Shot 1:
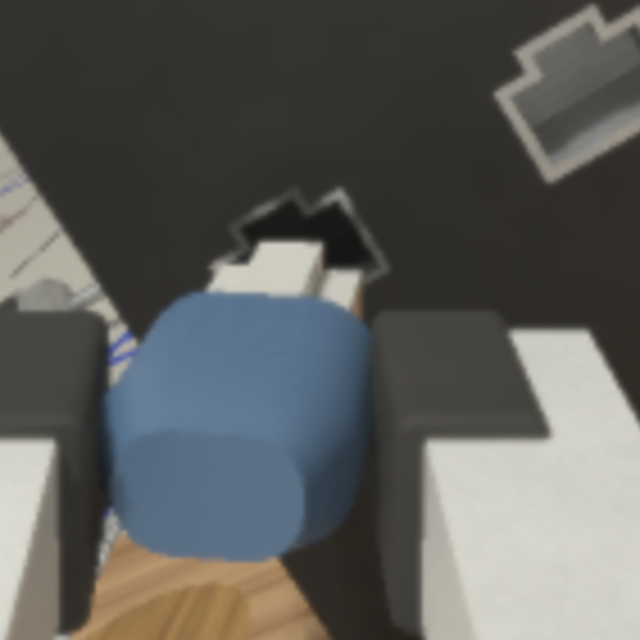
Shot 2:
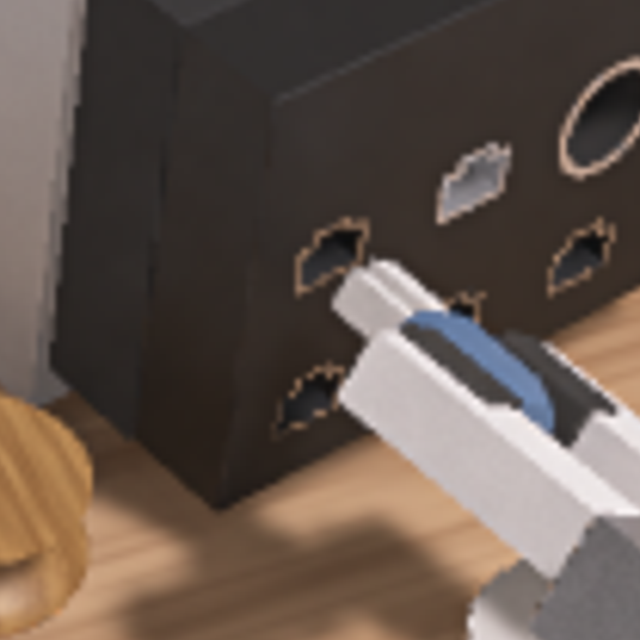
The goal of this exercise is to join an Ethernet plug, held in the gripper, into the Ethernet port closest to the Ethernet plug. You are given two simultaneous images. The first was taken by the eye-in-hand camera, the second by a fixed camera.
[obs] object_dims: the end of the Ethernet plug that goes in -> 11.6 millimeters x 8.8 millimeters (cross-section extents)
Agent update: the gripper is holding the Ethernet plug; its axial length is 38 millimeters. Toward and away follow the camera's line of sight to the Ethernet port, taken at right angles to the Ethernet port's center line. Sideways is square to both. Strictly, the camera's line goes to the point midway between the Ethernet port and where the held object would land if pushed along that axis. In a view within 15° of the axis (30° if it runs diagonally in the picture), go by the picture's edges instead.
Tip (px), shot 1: [291, 305]
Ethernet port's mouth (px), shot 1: [300, 267]
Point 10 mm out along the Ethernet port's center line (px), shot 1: [299, 305]
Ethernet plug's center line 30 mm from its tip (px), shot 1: [229, 447]
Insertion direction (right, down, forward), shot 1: [0.04, -0.20, 0.98]
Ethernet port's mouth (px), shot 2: [330, 257]
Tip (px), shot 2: [365, 292]
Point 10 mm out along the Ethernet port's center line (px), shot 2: [374, 294]
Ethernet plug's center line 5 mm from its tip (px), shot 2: [385, 309]
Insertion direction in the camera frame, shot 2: [-0.65, -0.52, 0.55]
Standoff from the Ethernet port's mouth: 9 mm
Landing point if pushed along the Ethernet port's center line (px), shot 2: [326, 259]
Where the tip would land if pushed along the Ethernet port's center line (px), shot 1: [293, 272]

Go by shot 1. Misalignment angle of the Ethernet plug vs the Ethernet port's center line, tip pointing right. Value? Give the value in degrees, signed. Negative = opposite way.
7

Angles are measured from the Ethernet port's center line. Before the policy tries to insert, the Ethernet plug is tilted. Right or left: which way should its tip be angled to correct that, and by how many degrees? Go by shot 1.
Left, 7 degrees

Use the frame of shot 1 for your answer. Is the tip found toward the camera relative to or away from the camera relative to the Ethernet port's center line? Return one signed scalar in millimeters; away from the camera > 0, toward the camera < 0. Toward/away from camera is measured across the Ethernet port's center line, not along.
0

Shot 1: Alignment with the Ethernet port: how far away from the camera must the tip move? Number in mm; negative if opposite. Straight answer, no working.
0

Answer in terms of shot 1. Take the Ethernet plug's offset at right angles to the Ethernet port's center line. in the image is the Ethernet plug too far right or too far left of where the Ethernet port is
too far left

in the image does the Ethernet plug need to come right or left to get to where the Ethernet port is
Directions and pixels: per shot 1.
right

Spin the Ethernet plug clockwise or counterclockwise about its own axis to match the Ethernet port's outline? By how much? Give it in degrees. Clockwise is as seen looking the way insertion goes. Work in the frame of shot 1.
Counterclockwise, 32°

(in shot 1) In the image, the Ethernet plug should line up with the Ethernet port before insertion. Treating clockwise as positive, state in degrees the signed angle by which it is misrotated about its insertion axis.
+32°

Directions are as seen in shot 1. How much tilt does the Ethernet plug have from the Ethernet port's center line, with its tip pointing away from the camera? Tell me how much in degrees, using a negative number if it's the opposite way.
1

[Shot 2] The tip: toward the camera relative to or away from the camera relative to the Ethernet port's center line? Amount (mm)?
0 mm

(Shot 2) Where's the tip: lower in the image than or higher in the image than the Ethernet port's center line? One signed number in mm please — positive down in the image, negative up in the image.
1

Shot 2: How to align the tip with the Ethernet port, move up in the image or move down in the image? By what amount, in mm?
Up, 1 mm
